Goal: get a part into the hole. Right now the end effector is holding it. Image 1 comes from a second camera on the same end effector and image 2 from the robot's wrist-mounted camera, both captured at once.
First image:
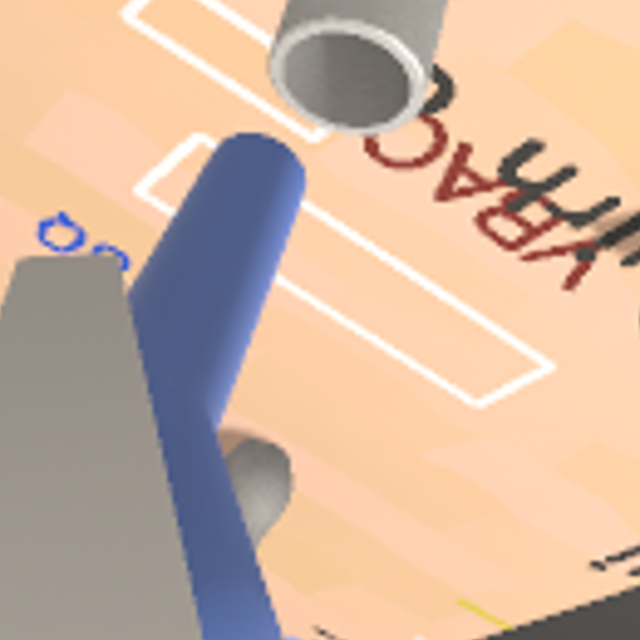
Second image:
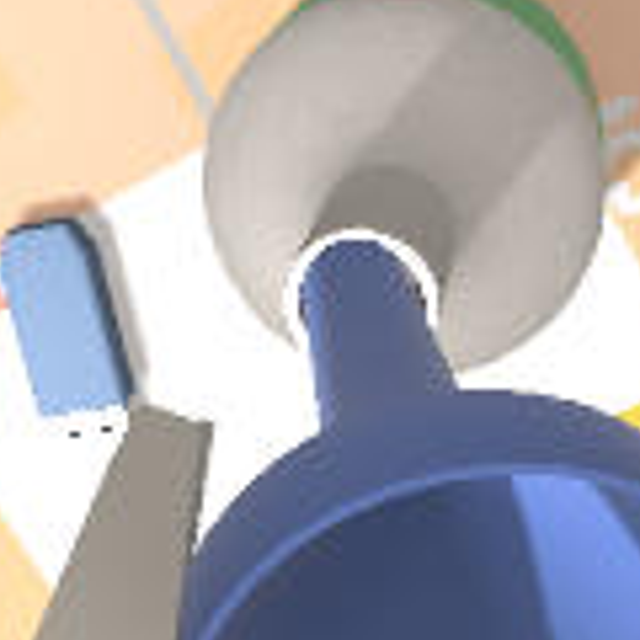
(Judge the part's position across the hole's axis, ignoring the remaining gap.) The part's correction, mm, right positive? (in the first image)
6 mm

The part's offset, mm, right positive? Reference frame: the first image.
-6 mm

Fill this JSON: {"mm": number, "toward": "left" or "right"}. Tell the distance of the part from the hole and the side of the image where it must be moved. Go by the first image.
{"mm": 6, "toward": "right"}

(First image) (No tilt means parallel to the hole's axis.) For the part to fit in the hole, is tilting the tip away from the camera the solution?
No

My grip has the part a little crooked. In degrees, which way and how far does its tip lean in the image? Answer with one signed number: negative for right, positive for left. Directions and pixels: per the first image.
-4°

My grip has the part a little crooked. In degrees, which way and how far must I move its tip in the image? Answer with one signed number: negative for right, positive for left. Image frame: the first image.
4°

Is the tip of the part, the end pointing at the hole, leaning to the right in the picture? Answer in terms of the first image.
Yes

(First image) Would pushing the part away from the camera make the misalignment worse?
Yes

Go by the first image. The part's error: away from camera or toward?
Away from the camera.

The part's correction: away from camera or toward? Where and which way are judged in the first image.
Toward the camera.
